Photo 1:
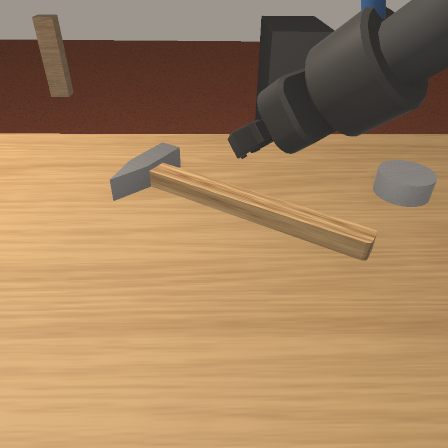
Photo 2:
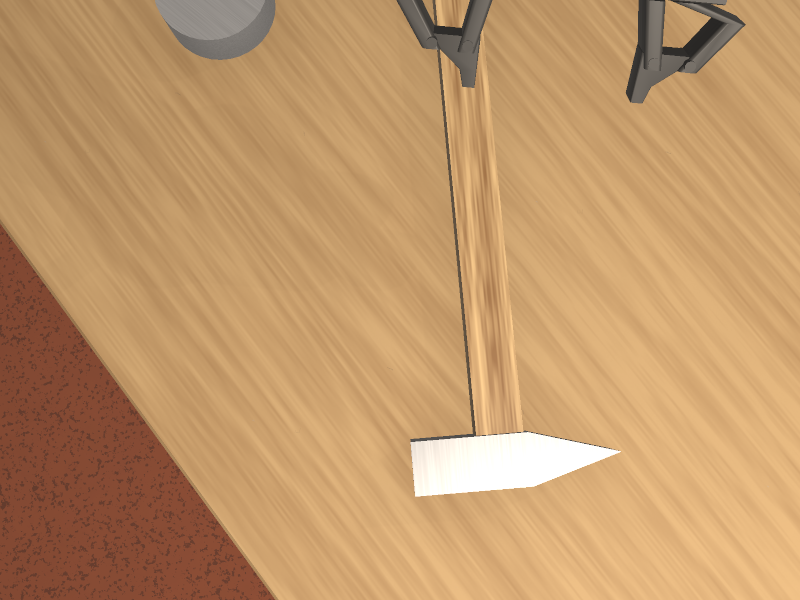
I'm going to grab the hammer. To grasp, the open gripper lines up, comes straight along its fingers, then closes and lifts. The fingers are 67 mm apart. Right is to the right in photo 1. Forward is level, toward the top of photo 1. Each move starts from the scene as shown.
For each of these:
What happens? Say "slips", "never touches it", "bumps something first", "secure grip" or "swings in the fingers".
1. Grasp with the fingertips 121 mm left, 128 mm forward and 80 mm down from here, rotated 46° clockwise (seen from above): slips
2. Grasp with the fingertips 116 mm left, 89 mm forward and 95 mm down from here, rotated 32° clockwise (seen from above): bumps something first
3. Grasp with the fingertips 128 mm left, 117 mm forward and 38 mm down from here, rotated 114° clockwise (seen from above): never touches it
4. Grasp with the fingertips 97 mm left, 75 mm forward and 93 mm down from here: secure grip
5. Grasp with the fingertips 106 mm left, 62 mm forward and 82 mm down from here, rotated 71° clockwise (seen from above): bumps something first
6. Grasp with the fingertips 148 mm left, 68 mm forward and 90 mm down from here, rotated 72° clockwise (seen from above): swings in the fingers
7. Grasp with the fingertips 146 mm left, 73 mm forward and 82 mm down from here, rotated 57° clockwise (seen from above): swings in the fingers
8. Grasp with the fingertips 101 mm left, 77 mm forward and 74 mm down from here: never touches it
